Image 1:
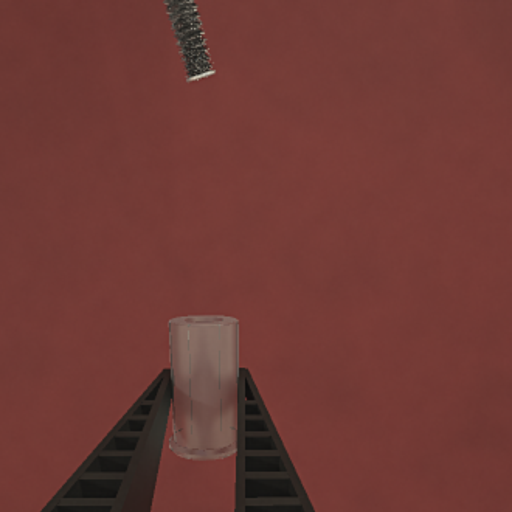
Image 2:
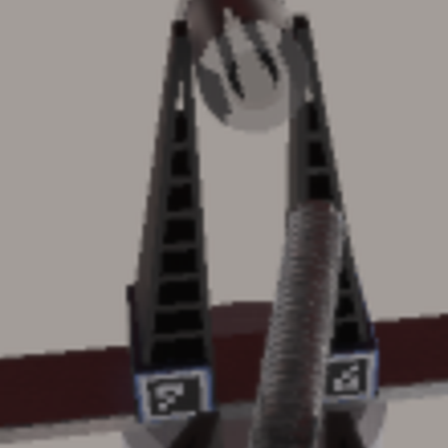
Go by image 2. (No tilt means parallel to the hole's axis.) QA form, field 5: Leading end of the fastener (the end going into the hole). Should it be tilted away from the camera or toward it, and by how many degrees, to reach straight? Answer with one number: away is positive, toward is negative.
13°
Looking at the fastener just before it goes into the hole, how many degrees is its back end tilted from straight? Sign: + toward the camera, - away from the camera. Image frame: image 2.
-13°
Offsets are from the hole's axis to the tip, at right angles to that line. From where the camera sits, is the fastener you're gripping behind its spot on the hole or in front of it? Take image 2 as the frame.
Behind
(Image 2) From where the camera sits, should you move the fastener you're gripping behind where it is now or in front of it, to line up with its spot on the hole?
In front
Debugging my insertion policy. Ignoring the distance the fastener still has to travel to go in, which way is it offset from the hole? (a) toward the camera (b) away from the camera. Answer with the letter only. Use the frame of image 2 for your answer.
b
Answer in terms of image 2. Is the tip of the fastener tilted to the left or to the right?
The tip is tilted to the right.
